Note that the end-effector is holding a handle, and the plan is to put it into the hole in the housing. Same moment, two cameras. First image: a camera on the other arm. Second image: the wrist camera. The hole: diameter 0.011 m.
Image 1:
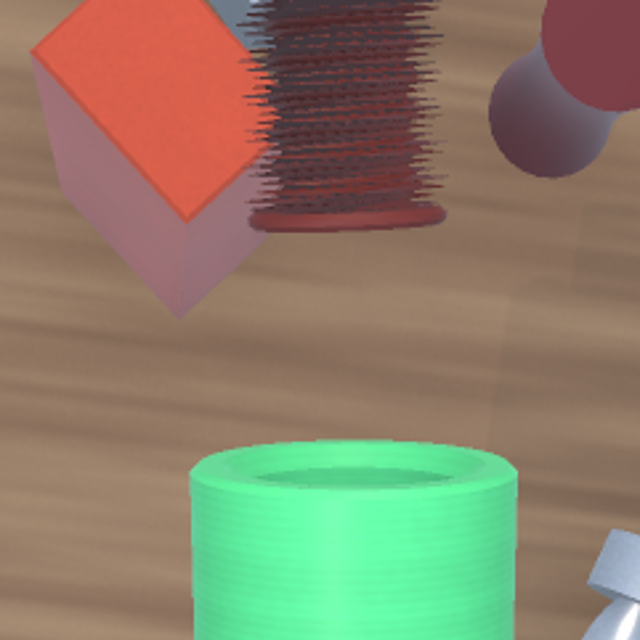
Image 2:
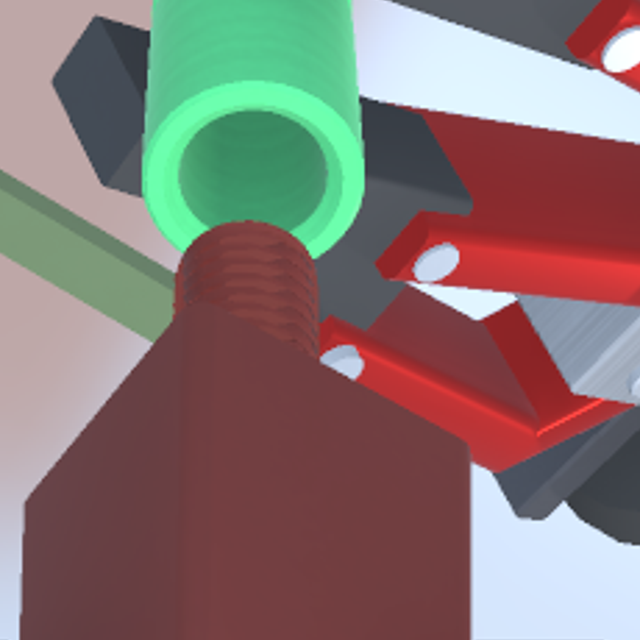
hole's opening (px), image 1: [353, 463]
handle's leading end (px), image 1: [347, 226]
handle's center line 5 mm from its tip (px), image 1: [343, 117]
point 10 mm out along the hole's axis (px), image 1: [353, 257]
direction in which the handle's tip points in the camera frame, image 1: [0.04, 0.95, 0.32]
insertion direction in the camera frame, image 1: [0.00, 0.95, 0.30]
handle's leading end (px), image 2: [246, 276]
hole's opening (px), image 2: [253, 184]
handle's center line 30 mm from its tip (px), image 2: [242, 585]
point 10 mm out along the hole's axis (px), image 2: [253, 263]
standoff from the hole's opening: 11.4 mm
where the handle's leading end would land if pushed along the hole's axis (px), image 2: [246, 185]
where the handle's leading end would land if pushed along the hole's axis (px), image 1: [347, 462]
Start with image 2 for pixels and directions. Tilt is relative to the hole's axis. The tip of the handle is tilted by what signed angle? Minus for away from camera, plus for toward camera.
+2°
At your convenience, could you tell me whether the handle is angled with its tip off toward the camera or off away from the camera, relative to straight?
Toward
